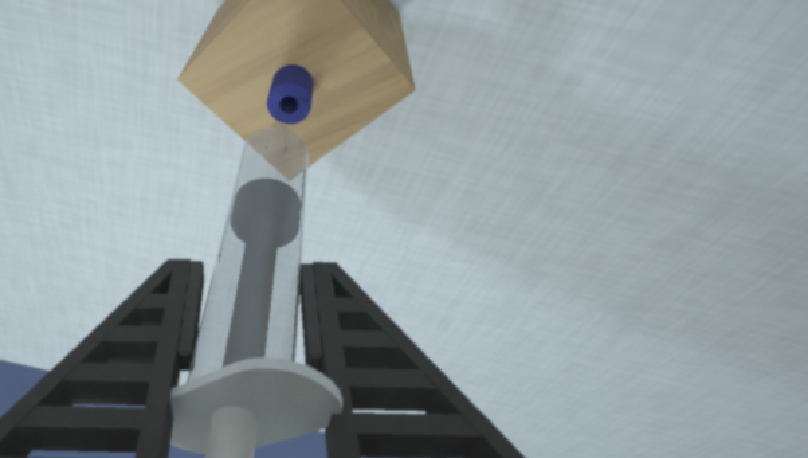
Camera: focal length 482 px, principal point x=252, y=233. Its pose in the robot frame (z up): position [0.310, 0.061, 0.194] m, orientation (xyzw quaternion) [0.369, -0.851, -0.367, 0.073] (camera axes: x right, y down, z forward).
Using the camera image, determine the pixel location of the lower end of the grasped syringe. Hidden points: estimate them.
x=279, y=128
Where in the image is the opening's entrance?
x=288, y=105
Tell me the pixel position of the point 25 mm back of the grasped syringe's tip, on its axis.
x=270, y=187
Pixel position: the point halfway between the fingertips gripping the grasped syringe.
x=251, y=270
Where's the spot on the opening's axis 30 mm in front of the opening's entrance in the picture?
x=276, y=168
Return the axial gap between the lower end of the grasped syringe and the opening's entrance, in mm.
12.1
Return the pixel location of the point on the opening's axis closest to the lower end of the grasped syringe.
x=284, y=128
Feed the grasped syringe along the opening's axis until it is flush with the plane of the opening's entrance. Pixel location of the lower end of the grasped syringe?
x=283, y=104
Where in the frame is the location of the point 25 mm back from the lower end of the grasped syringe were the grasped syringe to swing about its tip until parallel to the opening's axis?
x=266, y=187
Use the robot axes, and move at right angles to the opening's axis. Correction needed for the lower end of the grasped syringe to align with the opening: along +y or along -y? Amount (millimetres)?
1.0 mm -y
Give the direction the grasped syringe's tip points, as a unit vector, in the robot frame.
[0.02, 0.02, -1.00]
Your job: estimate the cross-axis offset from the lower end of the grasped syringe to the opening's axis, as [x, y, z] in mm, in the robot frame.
[-0.9, -1.0, 0.0]
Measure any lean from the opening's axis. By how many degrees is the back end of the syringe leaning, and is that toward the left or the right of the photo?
2°, toward the right.
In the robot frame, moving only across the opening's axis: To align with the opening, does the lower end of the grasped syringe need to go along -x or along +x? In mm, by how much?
0.9 mm -x
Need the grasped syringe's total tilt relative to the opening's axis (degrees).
2
